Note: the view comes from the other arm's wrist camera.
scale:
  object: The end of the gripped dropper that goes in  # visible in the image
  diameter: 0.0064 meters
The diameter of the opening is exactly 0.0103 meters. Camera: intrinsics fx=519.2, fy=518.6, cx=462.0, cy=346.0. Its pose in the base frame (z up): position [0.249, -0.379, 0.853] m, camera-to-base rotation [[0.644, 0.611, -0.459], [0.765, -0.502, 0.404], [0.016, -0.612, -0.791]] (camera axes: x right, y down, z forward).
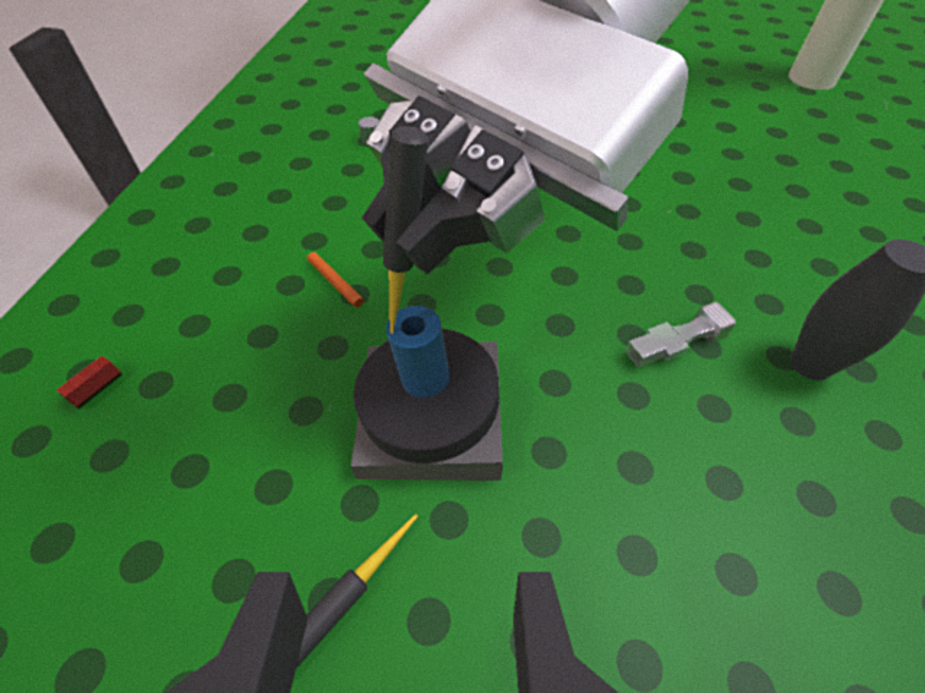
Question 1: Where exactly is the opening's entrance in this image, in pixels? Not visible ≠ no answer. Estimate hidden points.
[413, 325]
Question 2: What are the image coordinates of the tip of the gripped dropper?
[391, 332]
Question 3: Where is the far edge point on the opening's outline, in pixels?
[410, 316]
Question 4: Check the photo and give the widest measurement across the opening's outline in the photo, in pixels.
26 px
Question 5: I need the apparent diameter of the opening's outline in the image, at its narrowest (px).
19 px
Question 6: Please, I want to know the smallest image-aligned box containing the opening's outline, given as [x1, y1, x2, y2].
[400, 316, 425, 335]
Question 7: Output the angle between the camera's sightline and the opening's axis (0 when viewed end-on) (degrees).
41.2°
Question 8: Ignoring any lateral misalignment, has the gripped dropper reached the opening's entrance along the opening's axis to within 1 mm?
yes
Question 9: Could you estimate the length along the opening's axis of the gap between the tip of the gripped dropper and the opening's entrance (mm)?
0 mm
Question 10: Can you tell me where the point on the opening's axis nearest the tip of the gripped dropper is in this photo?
[413, 325]
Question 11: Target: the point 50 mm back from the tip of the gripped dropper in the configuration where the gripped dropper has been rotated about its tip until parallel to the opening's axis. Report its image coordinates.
[362, 234]
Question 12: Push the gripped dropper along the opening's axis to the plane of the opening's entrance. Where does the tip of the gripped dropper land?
[391, 332]
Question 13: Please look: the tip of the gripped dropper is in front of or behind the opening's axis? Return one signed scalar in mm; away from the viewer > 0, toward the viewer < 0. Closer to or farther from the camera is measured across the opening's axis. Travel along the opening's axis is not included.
-1
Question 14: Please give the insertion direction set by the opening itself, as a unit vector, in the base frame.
[0.06, 0.07, -1.00]
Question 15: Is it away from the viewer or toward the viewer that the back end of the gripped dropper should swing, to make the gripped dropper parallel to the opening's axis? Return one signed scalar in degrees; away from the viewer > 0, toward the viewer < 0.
-3.2
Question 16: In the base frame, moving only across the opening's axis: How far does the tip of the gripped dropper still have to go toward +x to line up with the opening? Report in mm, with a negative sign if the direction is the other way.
3
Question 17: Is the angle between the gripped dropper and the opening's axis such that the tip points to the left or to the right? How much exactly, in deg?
left, 15.2°
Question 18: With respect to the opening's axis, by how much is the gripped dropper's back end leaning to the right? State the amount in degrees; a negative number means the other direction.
15.2
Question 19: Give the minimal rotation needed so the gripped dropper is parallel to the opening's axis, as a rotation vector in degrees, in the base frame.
[15, -4, 1]
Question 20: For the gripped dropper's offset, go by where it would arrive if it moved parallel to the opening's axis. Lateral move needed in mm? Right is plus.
9 mm
